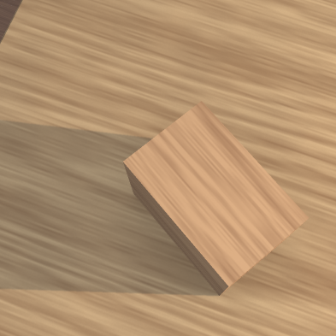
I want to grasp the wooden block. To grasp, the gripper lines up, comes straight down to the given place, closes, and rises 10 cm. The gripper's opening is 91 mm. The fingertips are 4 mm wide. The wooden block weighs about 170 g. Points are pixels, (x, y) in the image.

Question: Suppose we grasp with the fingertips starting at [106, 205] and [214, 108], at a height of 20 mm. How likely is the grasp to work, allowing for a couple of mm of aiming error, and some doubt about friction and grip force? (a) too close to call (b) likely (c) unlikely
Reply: a
